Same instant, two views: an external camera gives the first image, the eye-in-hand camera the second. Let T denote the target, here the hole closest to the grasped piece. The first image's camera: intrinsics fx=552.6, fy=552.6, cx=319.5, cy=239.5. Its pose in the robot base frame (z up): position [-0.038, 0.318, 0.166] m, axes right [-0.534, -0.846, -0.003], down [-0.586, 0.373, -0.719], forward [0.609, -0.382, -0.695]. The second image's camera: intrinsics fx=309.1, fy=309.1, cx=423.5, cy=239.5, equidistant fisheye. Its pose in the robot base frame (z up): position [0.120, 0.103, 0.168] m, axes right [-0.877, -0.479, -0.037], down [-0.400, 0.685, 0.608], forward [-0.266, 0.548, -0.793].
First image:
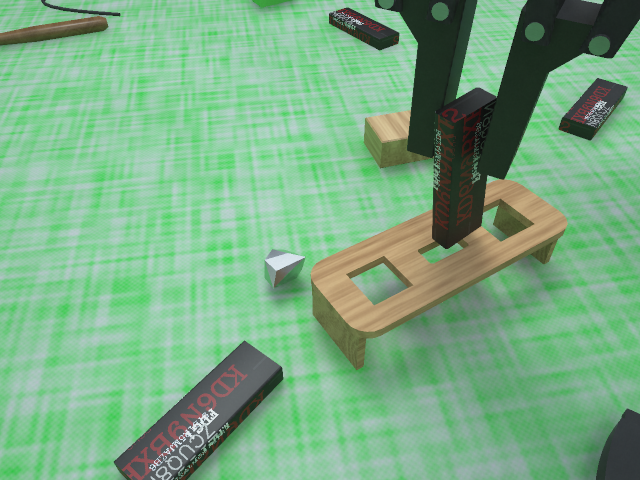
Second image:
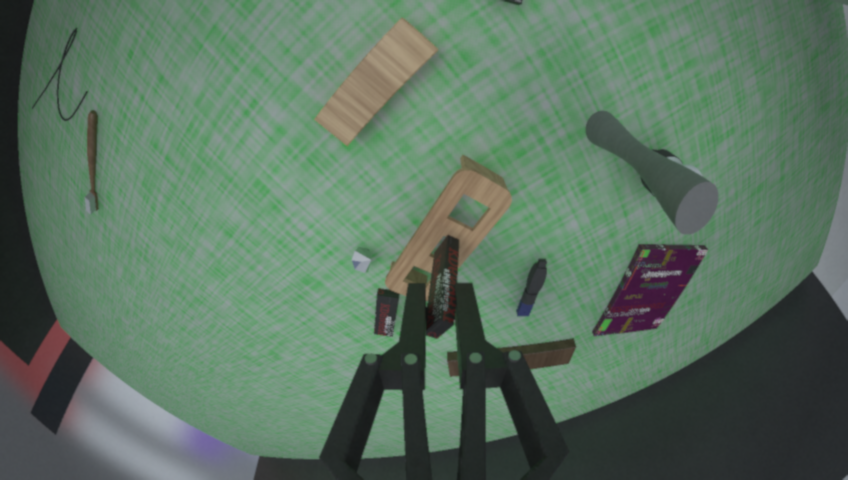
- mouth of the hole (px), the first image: (443, 247)
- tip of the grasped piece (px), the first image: (456, 231)
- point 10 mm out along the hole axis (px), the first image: (447, 227)
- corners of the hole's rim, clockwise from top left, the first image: (416, 250), (454, 231), (469, 245), (431, 264)
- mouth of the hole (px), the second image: (442, 248)
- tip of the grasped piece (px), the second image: (446, 246)
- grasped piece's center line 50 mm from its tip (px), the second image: (439, 321)
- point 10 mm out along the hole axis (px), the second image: (442, 259)
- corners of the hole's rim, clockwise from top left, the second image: (443, 235), (456, 241), (440, 261), (428, 255)
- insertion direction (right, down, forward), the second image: [0.04, -0.61, 0.79]
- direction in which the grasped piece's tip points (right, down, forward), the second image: [0.12, -0.69, 0.71]
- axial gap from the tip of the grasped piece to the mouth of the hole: 4.8 mm
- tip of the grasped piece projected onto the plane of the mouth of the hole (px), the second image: (446, 241)
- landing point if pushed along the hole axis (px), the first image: (454, 240)
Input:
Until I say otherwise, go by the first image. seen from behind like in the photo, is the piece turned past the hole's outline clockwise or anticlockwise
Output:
anticlockwise
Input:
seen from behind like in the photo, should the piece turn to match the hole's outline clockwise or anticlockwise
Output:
clockwise
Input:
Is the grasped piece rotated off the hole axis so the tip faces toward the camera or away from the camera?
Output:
away
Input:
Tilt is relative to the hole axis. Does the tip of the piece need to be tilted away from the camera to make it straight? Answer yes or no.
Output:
no
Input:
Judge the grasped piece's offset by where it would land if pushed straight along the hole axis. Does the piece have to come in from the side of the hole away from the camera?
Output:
Yes
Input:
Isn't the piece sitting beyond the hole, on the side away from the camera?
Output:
Yes
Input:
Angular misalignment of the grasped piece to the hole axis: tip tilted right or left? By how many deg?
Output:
right, 6°
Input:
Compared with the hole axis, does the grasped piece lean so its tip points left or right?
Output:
right
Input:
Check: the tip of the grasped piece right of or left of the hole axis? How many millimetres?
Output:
right, 3.4 mm
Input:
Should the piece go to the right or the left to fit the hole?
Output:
It should go to the left.
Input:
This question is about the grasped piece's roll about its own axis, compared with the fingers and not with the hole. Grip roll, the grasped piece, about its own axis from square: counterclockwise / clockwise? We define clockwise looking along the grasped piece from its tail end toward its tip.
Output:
clockwise
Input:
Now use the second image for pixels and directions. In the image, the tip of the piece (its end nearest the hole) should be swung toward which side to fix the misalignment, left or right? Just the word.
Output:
left
